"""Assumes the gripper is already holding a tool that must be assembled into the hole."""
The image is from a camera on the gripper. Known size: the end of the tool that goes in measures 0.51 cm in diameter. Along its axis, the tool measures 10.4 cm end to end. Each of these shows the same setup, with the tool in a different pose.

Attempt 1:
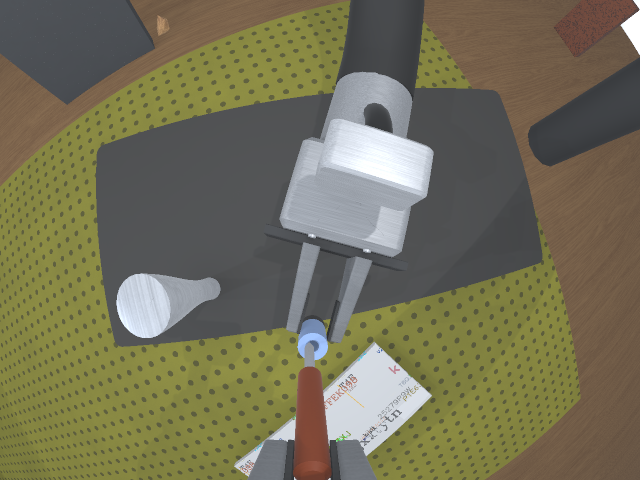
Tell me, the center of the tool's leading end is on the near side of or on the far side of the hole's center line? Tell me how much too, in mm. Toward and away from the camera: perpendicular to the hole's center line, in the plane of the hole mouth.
near side, 2.9 mm
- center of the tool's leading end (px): (309, 343)
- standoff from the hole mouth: 1.1 mm

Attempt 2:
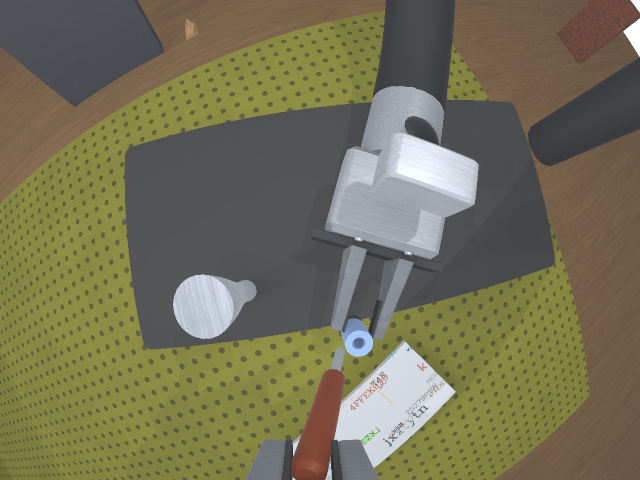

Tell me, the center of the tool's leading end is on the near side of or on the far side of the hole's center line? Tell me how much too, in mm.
near side, 6.4 mm
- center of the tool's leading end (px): (341, 347)
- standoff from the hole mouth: 11.2 mm

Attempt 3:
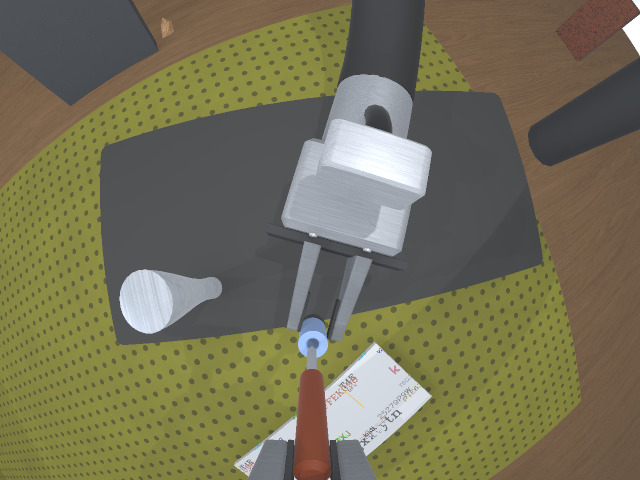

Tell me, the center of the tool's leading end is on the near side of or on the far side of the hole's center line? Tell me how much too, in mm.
far side, 0.1 mm
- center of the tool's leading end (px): (311, 346)
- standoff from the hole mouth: 3.0 mm

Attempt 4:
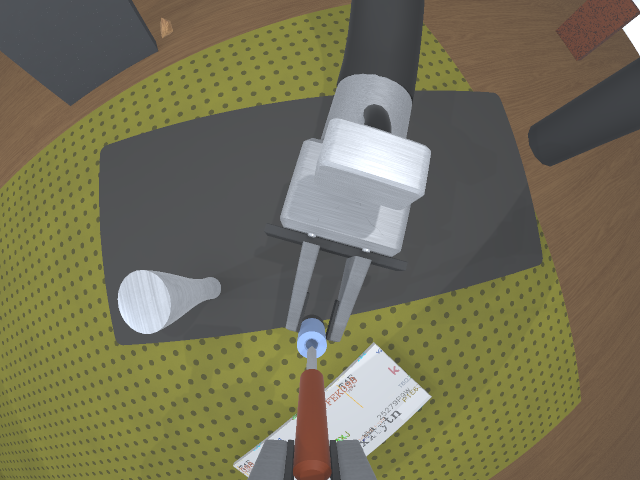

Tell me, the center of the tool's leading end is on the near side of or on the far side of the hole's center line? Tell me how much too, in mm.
0.0 mm
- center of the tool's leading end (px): (311, 346)
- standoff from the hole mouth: 2.2 mm

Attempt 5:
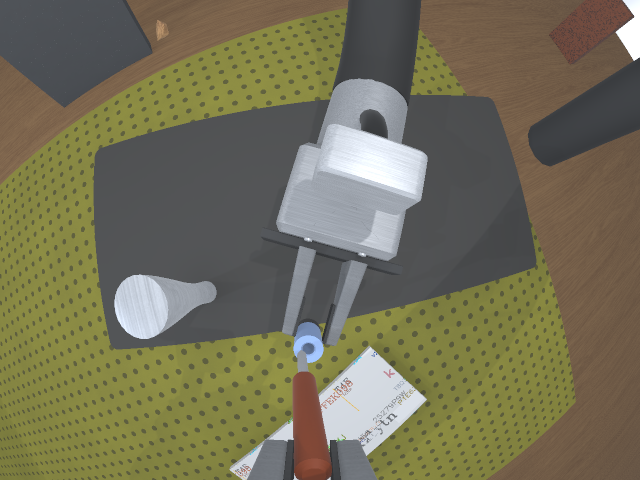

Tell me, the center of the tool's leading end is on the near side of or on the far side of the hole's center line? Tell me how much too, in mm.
near side, 0.1 mm
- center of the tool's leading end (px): (301, 350)
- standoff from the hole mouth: 2.2 mm

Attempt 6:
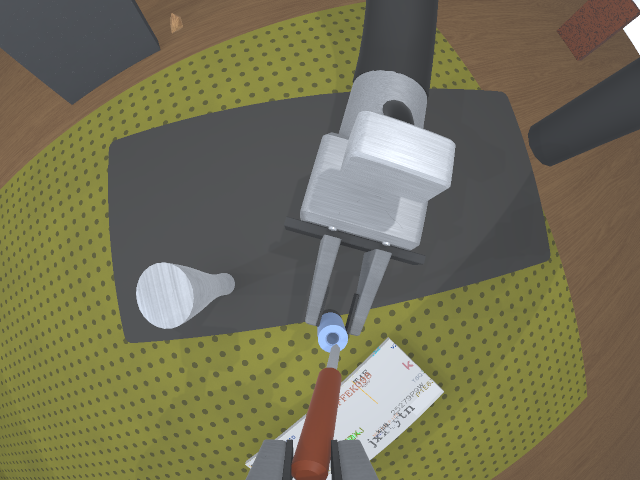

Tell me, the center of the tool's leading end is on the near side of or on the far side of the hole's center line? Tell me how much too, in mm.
far side, 2.6 mm
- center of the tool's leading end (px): (336, 344)
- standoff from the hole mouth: 3.0 mm
